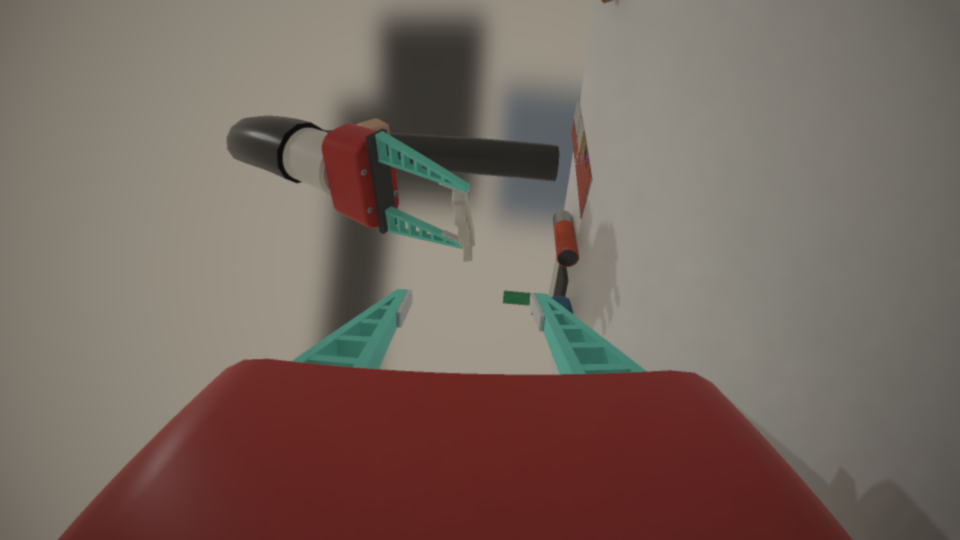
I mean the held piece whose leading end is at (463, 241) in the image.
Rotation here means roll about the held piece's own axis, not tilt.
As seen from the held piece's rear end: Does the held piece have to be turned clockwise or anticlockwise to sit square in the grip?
anticlockwise
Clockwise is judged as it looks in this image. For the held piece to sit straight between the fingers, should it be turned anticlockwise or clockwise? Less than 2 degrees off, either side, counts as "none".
clockwise
